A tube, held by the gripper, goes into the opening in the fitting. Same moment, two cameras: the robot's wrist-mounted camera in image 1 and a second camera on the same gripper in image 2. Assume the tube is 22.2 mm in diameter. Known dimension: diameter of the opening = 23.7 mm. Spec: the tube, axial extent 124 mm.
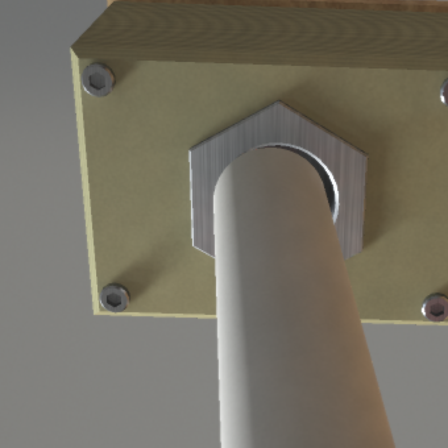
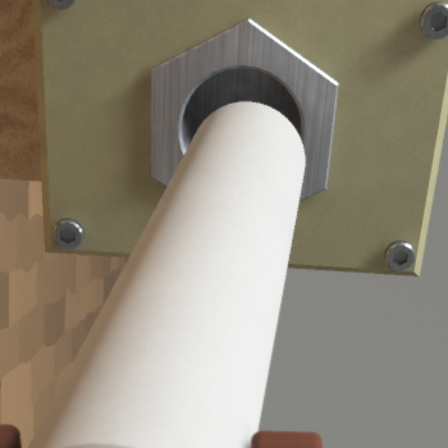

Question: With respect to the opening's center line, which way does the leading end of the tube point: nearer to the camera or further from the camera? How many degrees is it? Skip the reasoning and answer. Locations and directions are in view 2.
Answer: Further, 2°

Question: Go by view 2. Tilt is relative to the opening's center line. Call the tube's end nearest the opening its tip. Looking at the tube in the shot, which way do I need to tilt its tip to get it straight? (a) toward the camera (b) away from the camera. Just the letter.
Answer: a
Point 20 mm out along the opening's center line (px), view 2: x=242, y=164
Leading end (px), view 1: x=269, y=201

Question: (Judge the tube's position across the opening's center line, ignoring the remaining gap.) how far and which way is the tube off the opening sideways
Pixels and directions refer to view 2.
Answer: 1.0 mm right

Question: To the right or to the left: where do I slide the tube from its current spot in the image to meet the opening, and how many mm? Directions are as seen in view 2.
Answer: To the left, 1.0 mm
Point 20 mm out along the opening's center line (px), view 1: x=273, y=239
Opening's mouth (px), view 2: x=241, y=131
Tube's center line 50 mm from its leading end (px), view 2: x=214, y=256
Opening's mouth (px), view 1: x=278, y=202
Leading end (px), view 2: x=247, y=161

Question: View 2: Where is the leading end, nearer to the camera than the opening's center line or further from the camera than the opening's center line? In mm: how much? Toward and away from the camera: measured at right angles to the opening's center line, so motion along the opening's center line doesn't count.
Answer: Further, 3.2 mm

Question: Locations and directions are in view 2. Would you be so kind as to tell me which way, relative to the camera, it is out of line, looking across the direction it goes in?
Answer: Away from the camera
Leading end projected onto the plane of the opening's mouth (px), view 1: x=272, y=187

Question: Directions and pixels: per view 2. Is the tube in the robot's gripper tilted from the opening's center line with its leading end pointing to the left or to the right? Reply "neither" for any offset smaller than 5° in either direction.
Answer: Right

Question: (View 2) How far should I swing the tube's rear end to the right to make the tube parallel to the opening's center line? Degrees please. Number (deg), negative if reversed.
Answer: 6
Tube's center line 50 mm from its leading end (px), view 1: x=288, y=321
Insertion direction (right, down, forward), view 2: [-0.03, -0.57, 0.82]
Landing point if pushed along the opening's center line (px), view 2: x=247, y=148
